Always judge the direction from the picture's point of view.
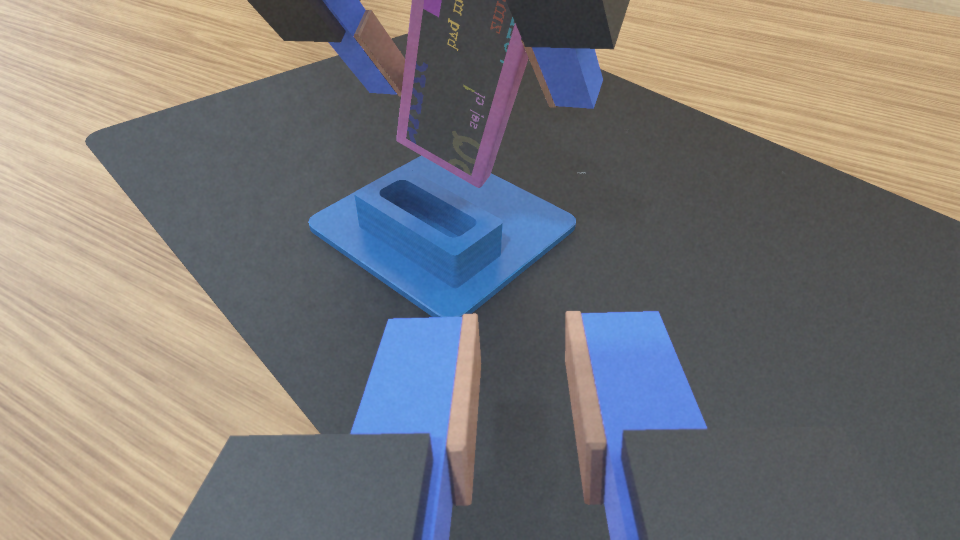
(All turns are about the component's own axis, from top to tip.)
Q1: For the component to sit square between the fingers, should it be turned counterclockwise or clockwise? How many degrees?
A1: counterclockwise, 4°

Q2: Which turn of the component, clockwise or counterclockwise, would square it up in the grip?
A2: counterclockwise
